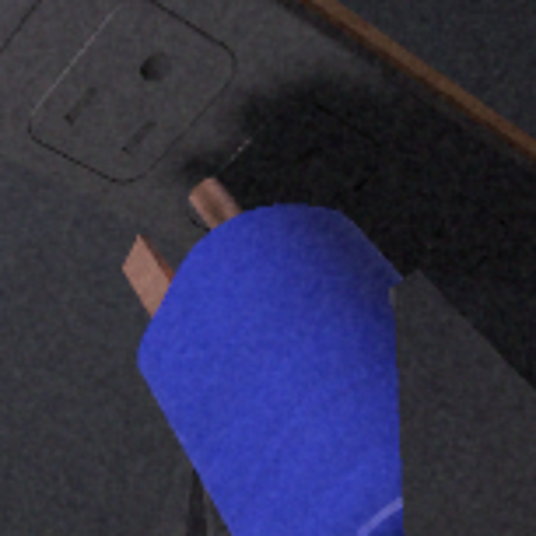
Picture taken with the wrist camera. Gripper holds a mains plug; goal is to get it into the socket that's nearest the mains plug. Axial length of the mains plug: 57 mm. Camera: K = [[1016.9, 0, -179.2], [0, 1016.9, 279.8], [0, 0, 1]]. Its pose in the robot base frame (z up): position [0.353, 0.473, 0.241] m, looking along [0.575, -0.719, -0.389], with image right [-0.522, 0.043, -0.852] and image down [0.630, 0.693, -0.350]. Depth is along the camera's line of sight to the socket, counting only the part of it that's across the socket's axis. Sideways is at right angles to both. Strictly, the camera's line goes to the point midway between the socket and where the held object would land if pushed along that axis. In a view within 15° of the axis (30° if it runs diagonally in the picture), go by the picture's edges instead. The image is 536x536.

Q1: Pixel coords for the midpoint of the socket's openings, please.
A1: [131, 96]

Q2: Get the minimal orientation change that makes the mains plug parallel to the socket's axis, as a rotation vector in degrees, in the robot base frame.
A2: [5, 0, -1]

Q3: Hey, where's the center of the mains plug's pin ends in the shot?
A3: [187, 224]

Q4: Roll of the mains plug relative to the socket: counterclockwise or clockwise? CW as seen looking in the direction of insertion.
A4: counterclockwise

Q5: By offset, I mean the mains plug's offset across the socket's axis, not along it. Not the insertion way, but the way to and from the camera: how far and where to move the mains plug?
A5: 3.0 mm closer to the camera

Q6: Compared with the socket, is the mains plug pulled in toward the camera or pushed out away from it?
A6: Pushed out

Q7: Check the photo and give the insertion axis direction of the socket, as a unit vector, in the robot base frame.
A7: [0.09, -1.00, 0.00]

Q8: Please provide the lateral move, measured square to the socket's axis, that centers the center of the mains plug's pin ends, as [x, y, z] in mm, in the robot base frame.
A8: [-3.9, -0.4, 1.6]

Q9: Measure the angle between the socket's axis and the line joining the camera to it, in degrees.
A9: 36.3°

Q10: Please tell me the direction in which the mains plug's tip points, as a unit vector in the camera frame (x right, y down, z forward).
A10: [-0.17, -0.65, 0.74]

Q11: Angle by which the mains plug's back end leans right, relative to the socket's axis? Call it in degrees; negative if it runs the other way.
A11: 2.5

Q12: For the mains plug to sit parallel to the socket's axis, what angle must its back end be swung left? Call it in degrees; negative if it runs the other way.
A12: 2.5

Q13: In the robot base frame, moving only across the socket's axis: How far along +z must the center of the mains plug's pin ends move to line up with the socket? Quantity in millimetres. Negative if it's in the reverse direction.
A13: 1.6

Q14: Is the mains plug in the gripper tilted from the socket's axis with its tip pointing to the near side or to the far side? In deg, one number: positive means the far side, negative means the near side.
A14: -4.1

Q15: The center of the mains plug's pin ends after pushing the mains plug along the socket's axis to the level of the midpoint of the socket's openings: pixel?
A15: [122, 119]
